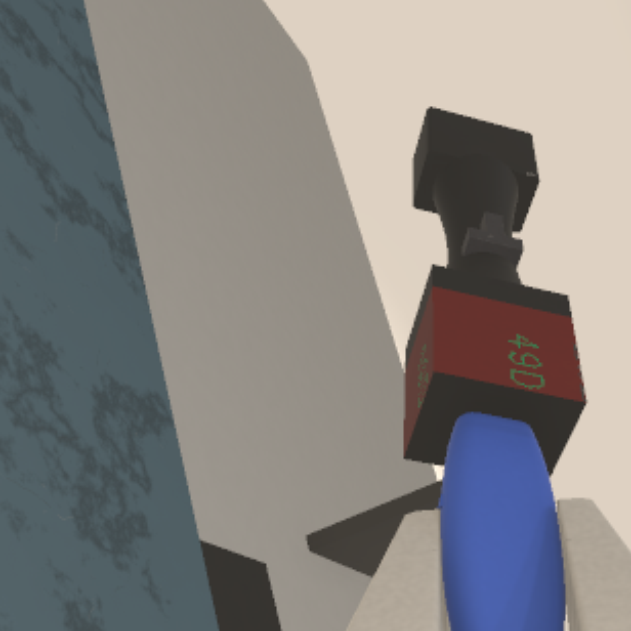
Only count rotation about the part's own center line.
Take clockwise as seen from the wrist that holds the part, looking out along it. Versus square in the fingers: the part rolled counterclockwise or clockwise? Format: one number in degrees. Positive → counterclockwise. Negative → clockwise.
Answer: -21
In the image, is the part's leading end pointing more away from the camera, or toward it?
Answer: Away
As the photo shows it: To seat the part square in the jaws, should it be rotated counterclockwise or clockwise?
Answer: Counterclockwise
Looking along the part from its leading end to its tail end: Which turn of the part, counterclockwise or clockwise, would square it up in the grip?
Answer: Clockwise
